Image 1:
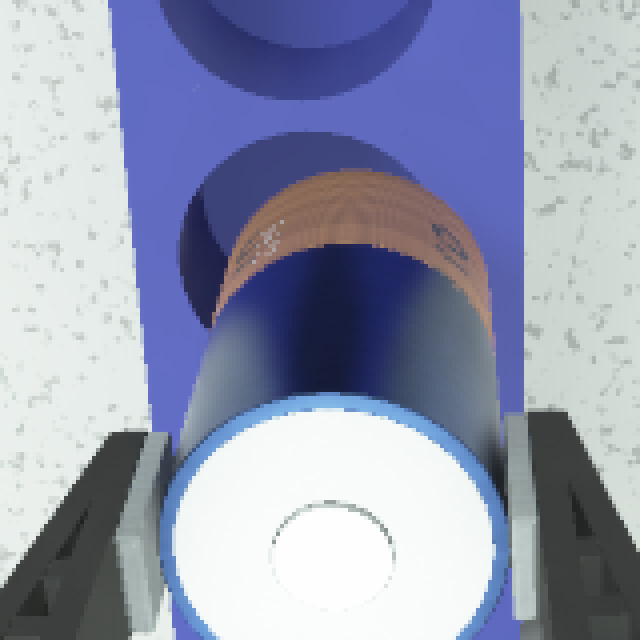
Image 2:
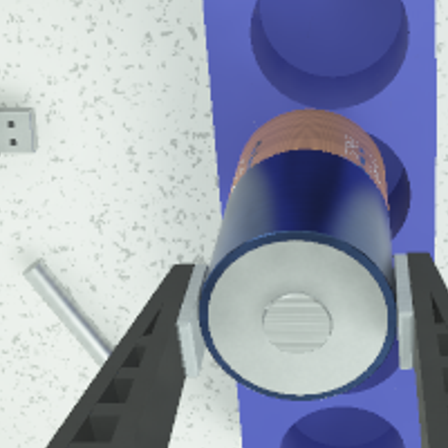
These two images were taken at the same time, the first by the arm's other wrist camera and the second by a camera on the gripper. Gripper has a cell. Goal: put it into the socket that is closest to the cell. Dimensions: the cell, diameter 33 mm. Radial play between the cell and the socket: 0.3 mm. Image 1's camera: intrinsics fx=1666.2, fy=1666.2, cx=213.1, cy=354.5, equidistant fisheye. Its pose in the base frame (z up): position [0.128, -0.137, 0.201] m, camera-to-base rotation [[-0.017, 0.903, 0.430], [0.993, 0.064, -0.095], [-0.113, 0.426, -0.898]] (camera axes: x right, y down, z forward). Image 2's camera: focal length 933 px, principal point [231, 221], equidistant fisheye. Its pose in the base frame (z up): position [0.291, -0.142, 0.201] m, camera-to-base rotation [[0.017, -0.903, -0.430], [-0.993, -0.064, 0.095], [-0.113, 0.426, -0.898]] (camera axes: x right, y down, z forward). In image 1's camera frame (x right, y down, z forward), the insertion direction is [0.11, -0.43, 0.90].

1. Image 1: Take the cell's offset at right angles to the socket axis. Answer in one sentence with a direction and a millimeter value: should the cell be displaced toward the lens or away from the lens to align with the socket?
It should be displaced 4 mm toward the lens.

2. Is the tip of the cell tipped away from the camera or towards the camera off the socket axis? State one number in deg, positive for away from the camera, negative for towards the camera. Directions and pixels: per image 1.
0

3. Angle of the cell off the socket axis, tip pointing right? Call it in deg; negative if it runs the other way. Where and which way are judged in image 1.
0
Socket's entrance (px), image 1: [312, 259]
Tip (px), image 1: [357, 293]
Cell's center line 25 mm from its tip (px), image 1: [349, 381]
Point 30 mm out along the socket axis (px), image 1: [295, 363]
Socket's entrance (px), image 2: [336, 196]
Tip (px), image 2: [311, 178]
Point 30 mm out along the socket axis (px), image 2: [334, 258]
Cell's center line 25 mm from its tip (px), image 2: [306, 227]
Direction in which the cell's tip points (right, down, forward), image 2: [0.11, -0.43, 0.90]
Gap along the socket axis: 0 mm
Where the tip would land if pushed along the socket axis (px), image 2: [311, 178]
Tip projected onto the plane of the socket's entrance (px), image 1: [357, 293]
